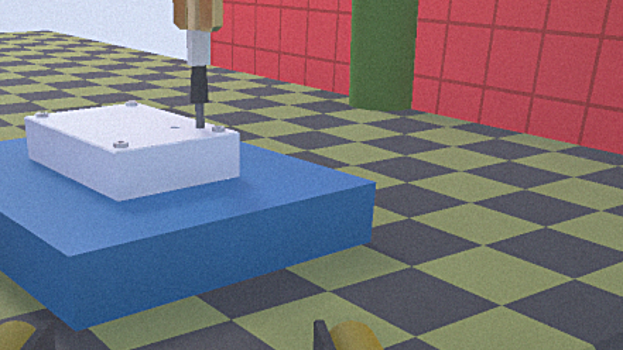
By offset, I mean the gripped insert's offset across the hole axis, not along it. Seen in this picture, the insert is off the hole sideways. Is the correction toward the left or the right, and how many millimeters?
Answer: Toward the left, 9 mm
